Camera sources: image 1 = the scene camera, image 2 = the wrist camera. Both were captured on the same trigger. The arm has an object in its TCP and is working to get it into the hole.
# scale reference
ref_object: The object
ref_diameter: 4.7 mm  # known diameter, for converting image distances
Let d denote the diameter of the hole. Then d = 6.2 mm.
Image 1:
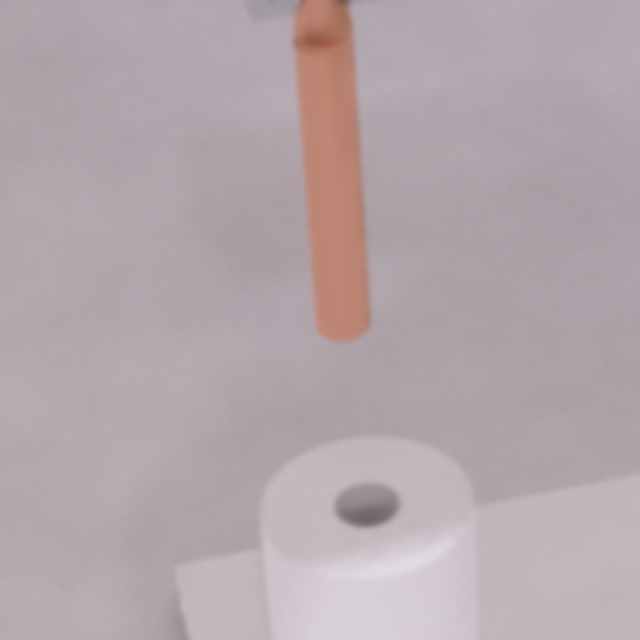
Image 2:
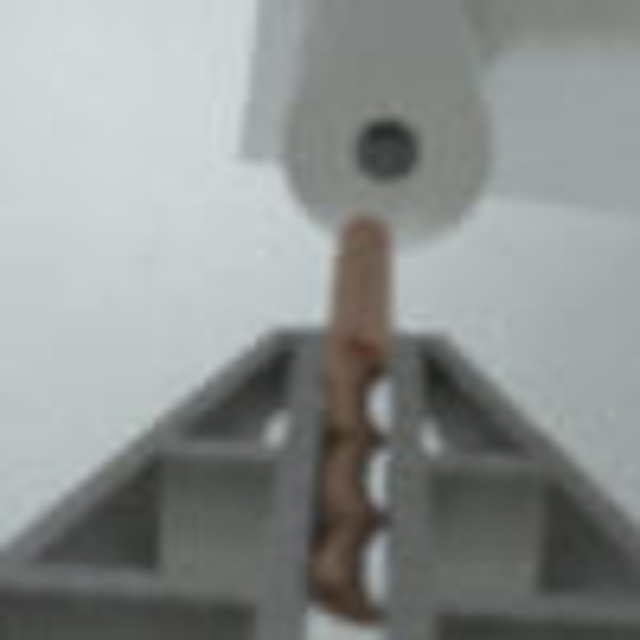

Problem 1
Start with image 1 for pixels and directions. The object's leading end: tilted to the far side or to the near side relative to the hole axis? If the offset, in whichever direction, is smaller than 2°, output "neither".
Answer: neither
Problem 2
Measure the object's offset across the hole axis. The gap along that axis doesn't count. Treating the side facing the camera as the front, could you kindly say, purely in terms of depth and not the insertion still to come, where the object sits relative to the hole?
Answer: In front of it
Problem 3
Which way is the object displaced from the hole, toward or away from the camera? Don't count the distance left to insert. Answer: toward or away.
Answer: toward
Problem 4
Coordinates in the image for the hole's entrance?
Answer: (367, 504)
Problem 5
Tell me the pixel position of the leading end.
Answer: (343, 328)
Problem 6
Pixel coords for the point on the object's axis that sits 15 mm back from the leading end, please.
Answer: (333, 182)
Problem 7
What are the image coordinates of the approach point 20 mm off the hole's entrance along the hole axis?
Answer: (356, 332)
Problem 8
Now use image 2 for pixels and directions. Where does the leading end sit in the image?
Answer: (364, 241)
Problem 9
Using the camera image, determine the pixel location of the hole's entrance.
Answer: (386, 151)
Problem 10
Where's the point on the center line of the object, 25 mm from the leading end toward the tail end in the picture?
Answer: (358, 345)
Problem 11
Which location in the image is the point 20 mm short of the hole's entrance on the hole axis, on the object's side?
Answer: (385, 211)
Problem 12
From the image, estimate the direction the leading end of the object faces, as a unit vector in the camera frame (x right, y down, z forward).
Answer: [0.07, -0.30, 0.95]
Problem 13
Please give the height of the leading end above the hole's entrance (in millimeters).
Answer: 22 mm
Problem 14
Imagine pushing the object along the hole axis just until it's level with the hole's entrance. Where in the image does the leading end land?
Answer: (367, 170)
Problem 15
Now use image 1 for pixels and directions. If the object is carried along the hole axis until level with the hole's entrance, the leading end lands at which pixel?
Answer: (356, 522)
